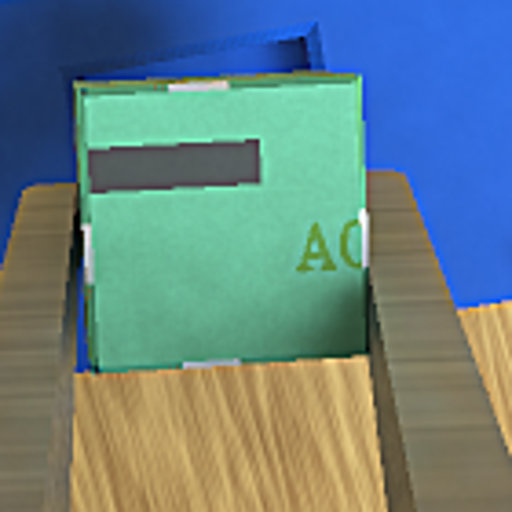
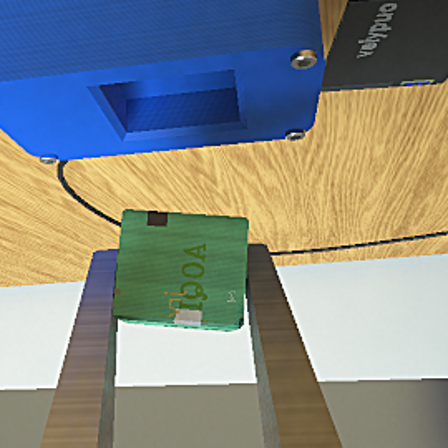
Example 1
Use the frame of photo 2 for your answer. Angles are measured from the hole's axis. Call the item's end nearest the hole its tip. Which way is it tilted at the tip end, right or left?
right
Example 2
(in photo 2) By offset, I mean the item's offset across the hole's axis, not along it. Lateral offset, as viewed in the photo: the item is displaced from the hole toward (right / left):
Right
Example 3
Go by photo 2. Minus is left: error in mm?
1.6 mm
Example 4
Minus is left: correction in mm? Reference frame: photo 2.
-1.6 mm
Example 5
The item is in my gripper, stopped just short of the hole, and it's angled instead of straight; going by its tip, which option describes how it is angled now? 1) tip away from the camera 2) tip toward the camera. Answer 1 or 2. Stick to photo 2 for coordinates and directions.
2
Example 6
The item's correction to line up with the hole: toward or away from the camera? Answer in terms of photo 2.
Toward
